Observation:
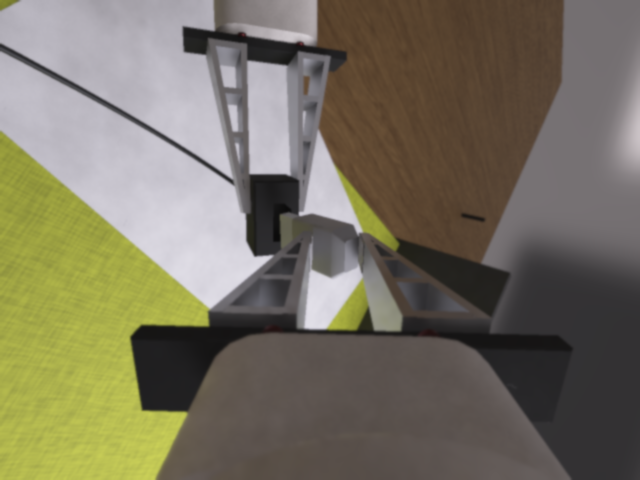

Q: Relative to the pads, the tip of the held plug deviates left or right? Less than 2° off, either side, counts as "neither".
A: Left

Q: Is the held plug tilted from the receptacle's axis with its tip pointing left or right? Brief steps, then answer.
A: Tip at [287, 232]
30 mm back along its center line: [323, 245]
If it were straight, that would be at [303, 248]
The difference has a component of 22.2 px right
At about 1.84 px/mm, that's 22.2 / 1.84 = 12.1 mm
Its back end leans asin(12.1 / 30) = 24° that way, so its tip points left
Answer: Left

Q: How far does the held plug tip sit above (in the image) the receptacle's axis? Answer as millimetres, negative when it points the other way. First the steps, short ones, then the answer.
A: Tip at [287, 232], receptacle at [282, 222]
Gap along the axis ≈ 12.7 mm
Pushed straight in, it lands at [282, 226]
Its miss has a component of 4.1 px down in the image
Scale that way ≈ 1.57 px/mm
Offset = 4.1 / 1.57 = 2.6 mm
Answer: -2.6
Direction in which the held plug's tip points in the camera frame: [-0.70, -0.24, 0.68]
